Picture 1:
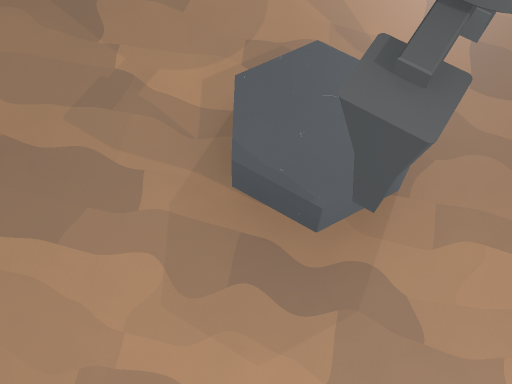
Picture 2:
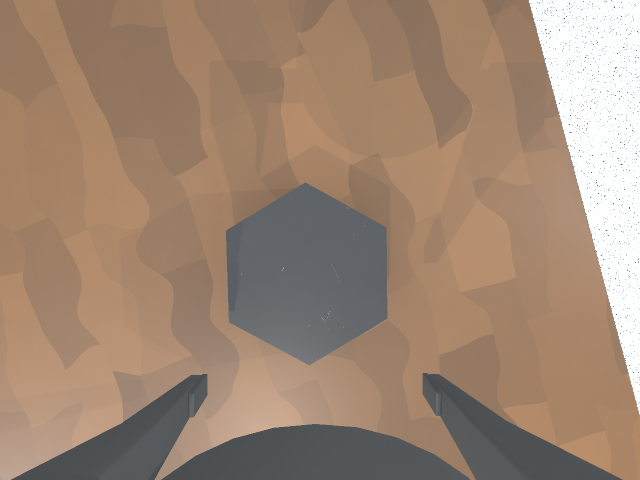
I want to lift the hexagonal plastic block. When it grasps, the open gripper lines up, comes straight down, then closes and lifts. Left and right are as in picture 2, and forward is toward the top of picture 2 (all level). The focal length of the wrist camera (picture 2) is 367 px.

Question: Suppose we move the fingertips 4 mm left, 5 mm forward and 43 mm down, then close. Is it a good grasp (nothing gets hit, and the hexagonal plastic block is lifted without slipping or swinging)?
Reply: No

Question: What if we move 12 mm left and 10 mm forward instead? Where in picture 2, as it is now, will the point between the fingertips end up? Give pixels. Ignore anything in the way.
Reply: (284, 358)

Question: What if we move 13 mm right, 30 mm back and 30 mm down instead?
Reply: (341, 416)

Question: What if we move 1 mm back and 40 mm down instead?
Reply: (315, 350)

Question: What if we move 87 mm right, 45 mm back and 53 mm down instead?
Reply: (472, 419)

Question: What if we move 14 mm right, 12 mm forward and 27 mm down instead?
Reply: (344, 333)

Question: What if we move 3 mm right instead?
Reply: (323, 383)

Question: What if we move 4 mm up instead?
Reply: (315, 388)

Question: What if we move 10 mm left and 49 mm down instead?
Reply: (296, 343)
